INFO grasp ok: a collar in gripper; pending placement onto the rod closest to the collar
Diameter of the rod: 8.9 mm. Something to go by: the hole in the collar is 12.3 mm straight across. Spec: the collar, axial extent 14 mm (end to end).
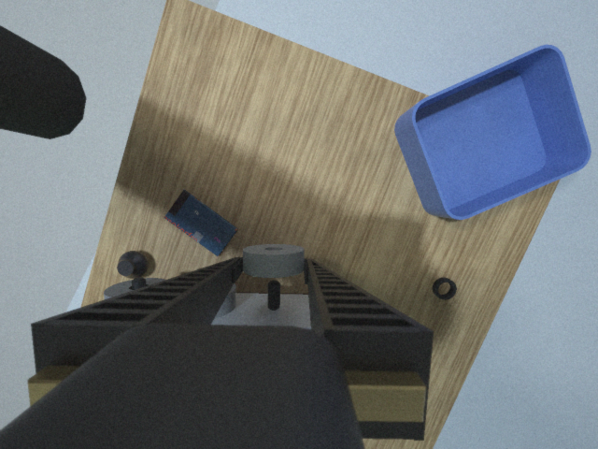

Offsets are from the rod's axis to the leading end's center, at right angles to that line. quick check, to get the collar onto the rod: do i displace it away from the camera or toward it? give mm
away from the camera, 9.5 mm

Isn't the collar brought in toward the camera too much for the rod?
Yes

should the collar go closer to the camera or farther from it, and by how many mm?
farther from the camera, 9.5 mm

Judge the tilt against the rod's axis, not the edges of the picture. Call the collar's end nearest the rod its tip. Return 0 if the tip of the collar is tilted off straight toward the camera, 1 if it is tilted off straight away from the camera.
0
